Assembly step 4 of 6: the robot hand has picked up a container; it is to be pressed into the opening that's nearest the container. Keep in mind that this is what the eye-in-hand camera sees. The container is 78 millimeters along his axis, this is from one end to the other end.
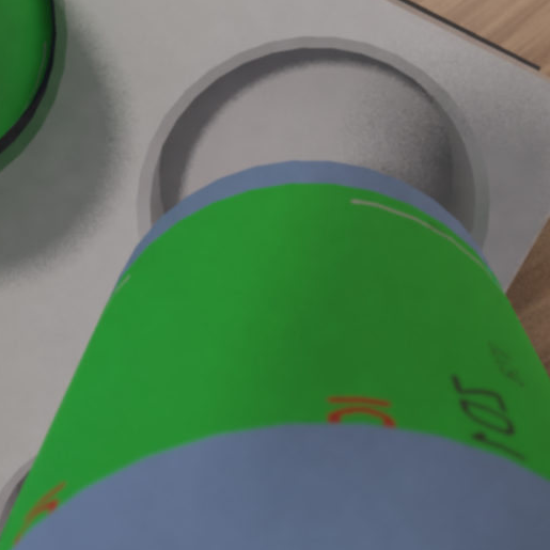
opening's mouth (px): (315, 216)
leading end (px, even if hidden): (307, 348)
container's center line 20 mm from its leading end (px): (310, 428)
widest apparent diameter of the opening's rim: 329 px
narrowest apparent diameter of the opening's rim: 312 px
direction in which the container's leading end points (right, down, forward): [-0.02, -0.35, 0.94]
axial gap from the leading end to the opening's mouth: 41 mm
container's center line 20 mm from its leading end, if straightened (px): (318, 428)
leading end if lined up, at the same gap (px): (337, 313)
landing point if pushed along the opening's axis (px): (292, 243)
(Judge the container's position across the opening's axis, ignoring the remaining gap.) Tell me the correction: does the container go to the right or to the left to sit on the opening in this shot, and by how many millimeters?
To the right, 4 millimeters
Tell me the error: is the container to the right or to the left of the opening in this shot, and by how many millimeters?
To the left, 4 millimeters
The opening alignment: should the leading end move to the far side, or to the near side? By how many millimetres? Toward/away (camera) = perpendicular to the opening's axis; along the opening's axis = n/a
4 mm to the near side
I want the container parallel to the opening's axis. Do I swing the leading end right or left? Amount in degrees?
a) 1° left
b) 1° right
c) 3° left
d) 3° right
c
